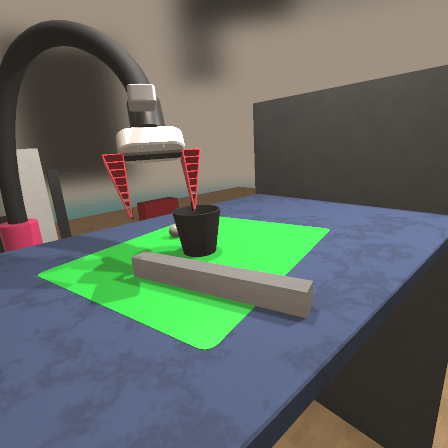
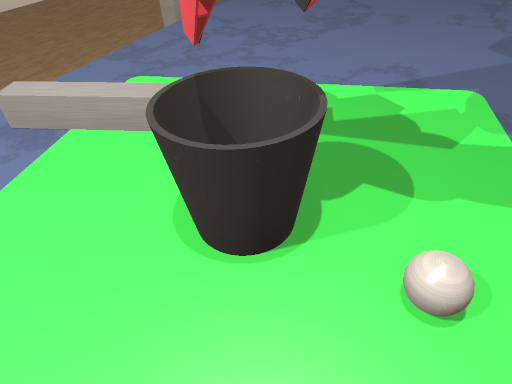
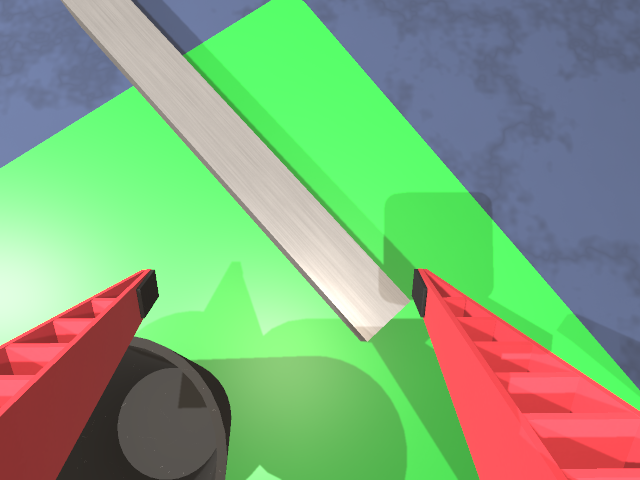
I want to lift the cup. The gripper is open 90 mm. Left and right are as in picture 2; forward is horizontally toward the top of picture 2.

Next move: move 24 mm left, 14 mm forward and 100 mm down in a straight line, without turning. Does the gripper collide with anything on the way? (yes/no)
yes
